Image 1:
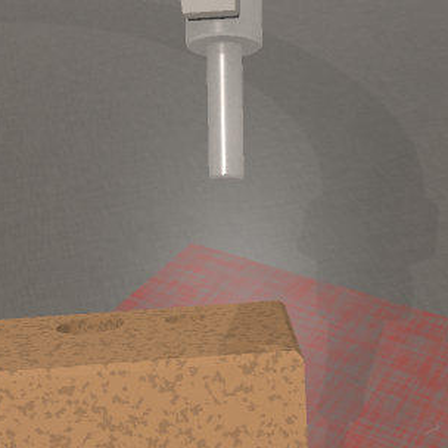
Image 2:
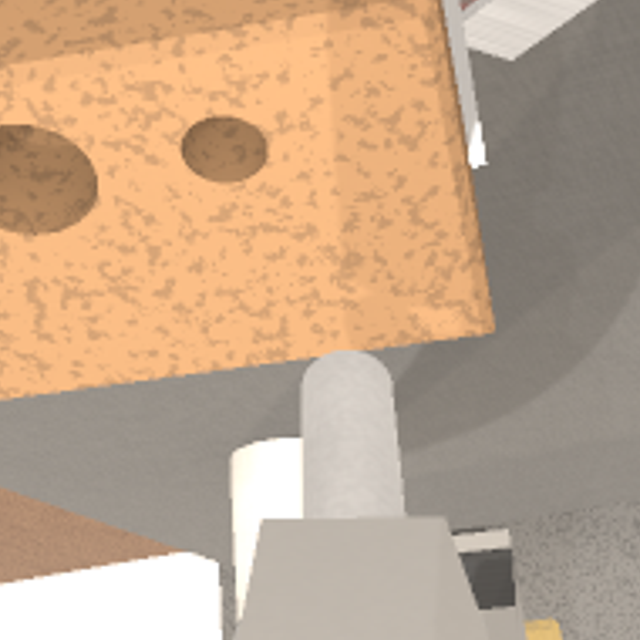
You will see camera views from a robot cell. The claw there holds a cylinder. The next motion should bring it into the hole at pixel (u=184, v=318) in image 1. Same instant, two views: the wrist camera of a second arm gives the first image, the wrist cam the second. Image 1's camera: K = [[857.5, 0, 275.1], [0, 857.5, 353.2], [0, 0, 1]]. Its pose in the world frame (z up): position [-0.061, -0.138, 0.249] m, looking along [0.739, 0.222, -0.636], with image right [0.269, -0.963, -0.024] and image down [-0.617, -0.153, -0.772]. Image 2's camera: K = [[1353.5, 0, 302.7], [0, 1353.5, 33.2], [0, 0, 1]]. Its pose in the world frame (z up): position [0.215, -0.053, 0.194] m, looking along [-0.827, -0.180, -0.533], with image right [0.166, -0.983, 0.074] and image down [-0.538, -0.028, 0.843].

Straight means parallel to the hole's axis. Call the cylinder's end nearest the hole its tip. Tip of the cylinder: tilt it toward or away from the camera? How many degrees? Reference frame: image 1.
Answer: Away, 14°
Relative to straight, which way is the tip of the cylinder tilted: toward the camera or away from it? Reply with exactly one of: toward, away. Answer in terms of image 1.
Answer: toward
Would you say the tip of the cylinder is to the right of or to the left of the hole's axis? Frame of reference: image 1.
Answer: Right
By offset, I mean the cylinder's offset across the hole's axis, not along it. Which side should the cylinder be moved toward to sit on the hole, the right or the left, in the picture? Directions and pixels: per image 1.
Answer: left
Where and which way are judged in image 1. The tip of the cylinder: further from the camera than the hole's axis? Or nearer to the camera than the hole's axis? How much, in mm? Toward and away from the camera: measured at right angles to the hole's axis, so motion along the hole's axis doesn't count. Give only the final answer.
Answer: Nearer, 2.4 mm
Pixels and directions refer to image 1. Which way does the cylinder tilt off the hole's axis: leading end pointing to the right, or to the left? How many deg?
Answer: Left, 3 degrees
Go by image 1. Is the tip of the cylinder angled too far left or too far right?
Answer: Too far left
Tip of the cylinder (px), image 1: [226, 179]
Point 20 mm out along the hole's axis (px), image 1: [177, 234]
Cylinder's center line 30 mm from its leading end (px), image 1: [224, 44]
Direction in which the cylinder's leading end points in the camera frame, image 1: [0.01, 1.00, 0.04]
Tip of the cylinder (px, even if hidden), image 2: [346, 384]
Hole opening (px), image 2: [224, 150]
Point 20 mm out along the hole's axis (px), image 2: [213, 287]
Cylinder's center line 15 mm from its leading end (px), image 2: [352, 501]
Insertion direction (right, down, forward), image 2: [0.01, -0.57, 0.82]
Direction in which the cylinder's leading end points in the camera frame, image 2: [0.00, -0.36, 0.93]
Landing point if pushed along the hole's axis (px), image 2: [340, 147]
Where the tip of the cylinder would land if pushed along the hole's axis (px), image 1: [236, 317]
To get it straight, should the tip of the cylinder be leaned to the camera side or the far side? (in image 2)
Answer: Lean it 14° to the camera side.
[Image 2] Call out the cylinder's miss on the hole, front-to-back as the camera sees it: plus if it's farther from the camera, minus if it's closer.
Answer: -0.8 mm
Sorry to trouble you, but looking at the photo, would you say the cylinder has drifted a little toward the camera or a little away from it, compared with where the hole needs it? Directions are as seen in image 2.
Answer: toward
